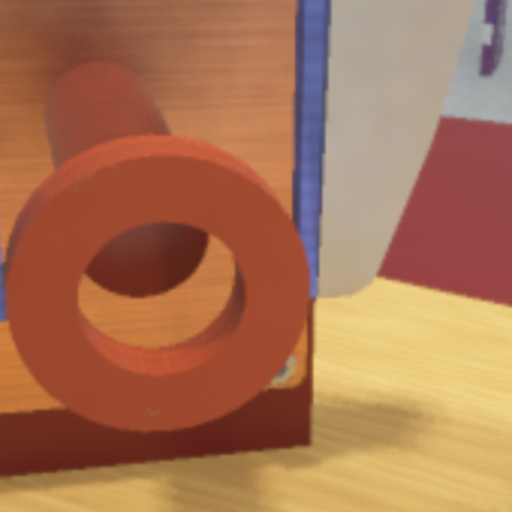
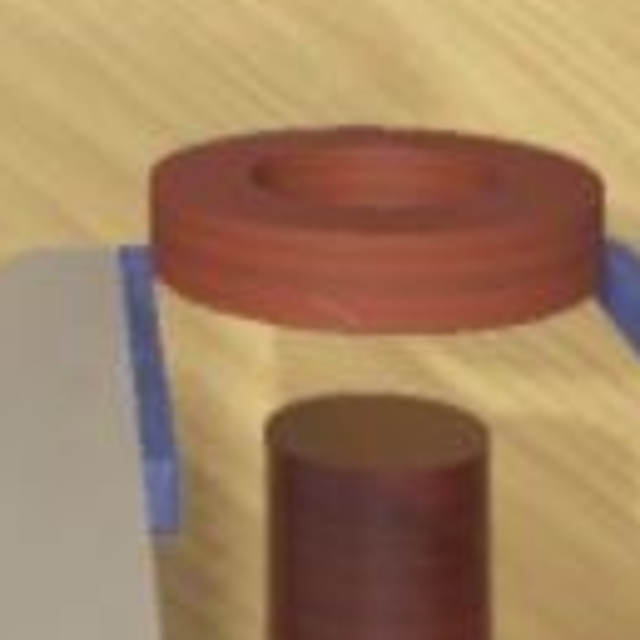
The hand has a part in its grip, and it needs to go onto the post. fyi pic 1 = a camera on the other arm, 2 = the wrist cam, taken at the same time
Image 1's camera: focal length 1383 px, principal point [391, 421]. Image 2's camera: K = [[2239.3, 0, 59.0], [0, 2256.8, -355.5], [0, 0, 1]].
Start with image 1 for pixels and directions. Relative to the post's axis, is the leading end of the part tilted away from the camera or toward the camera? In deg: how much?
0 degrees
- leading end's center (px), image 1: [154, 275]
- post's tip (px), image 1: [141, 235]
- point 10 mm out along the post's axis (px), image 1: [152, 269]
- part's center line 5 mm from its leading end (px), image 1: [161, 294]
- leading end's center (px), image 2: [374, 267]
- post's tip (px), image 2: [376, 429]
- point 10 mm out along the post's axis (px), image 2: [375, 288]
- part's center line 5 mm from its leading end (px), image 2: [374, 196]
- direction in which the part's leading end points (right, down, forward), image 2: [0.01, 1.00, 0.00]
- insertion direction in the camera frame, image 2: [0.01, 1.00, 0.00]
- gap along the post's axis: 11.5 mm
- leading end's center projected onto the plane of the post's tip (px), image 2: [376, 429]
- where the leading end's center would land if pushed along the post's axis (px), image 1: [141, 235]
